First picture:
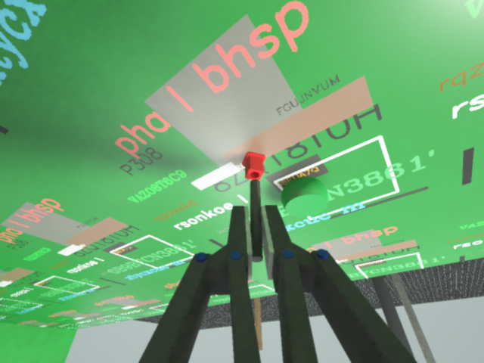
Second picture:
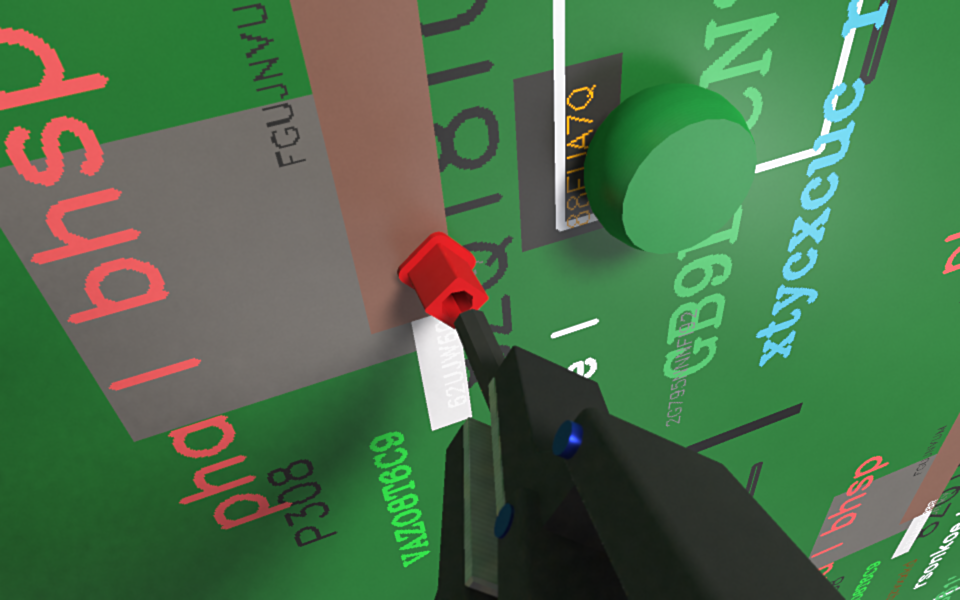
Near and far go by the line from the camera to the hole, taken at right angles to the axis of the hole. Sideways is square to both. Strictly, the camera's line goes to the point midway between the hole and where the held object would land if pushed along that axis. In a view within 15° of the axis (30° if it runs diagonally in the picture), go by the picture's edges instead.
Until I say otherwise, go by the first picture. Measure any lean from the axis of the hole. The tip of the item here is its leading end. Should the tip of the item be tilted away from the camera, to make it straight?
No

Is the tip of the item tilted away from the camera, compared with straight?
Yes

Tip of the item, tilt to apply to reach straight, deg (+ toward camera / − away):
3.5°

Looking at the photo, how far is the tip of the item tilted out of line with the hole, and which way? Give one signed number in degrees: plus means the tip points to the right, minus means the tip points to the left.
1.5°

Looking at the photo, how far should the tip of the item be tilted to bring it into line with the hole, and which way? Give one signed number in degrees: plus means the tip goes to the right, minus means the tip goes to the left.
-1.5°

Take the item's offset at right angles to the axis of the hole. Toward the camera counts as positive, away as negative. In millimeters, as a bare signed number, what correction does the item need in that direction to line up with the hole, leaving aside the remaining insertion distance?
0.6

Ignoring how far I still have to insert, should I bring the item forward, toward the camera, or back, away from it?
I should bring it forward.

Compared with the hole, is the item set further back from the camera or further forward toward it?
Further back
